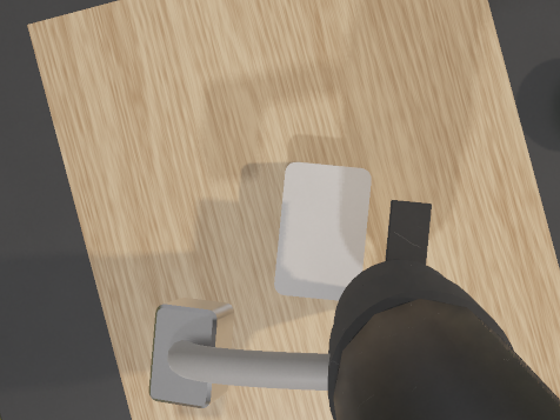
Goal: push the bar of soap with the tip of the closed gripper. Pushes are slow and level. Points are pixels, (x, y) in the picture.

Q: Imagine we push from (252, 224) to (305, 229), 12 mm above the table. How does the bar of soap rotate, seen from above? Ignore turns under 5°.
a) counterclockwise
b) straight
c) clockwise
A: b
